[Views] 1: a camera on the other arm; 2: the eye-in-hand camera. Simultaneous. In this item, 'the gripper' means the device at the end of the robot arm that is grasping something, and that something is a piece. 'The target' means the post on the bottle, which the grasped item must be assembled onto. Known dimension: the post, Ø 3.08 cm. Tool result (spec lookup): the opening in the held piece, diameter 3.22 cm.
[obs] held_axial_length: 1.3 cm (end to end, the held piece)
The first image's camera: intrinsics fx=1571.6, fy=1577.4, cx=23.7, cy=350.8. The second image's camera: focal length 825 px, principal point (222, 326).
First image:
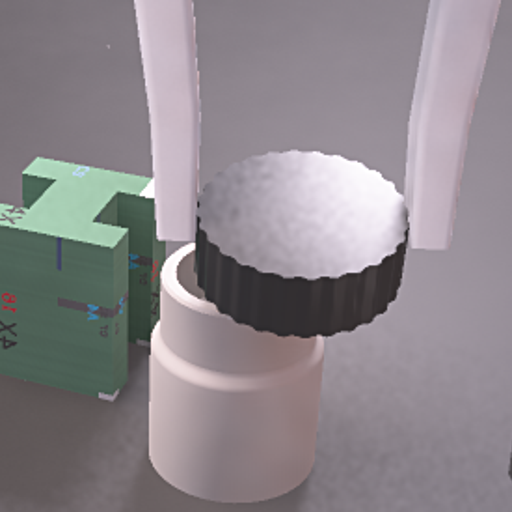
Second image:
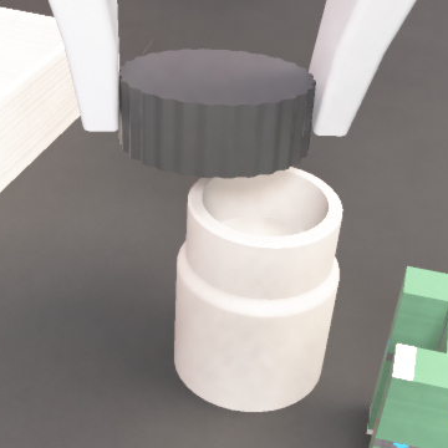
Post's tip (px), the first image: (241, 273)
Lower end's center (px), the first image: (296, 270)
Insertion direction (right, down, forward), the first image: [0.03, 0.83, 0.56]
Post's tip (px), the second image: (265, 200)
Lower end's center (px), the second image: (214, 141)
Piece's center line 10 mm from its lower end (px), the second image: (216, 92)
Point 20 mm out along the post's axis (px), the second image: (276, 106)
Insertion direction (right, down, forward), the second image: [-0.06, 0.75, 0.65]
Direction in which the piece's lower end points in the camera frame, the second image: [-0.05, 0.84, 0.54]
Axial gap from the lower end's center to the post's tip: 7.1 mm
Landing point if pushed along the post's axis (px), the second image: (212, 173)
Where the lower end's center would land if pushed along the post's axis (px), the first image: (294, 302)
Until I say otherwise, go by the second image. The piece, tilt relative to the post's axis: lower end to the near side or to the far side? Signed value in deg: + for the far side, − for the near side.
-8
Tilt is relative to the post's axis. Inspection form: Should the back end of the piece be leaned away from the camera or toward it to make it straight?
The back end should be leaned 8° toward the camera.
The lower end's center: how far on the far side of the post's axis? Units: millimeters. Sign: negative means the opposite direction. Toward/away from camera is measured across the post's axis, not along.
8.6
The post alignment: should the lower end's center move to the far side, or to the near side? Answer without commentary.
Near side
